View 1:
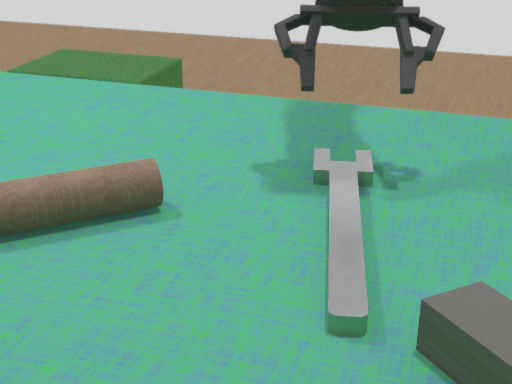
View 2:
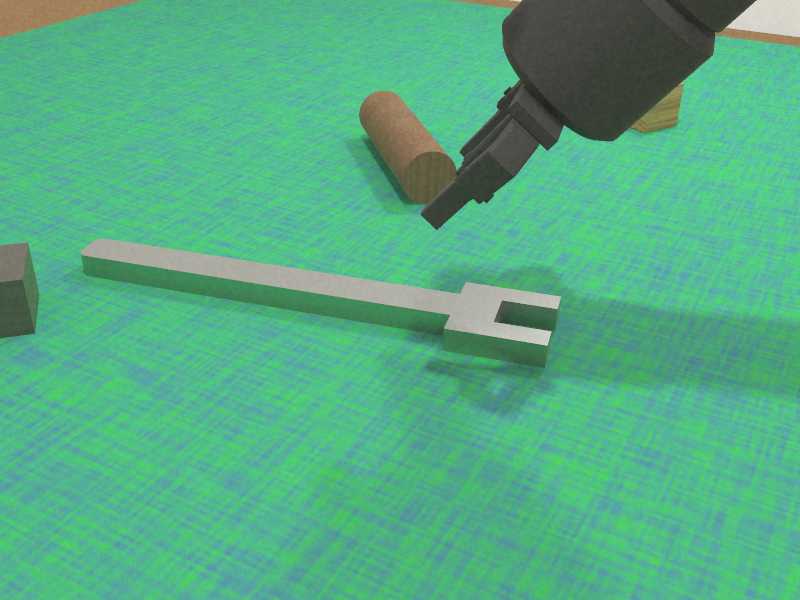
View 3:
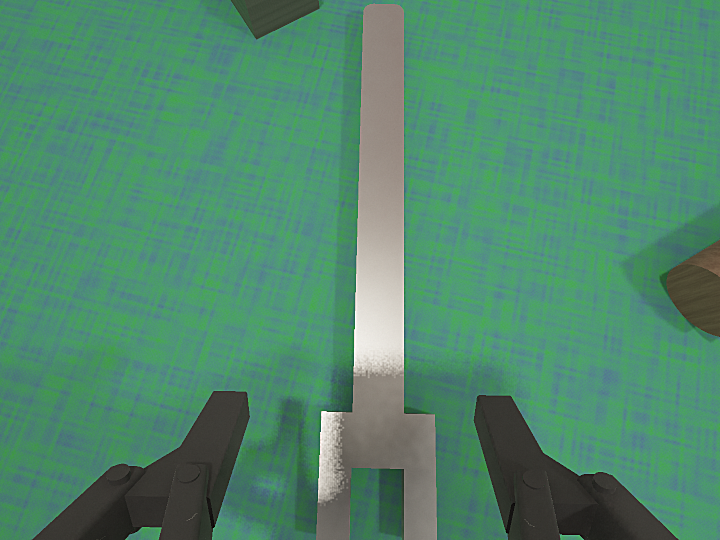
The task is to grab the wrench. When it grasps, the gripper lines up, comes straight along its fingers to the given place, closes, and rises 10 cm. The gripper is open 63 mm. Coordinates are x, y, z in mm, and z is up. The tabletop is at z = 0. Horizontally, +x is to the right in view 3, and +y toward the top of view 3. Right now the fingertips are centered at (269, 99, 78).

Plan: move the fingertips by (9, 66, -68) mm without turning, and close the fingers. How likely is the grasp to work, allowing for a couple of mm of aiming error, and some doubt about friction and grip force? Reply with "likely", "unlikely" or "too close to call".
likely
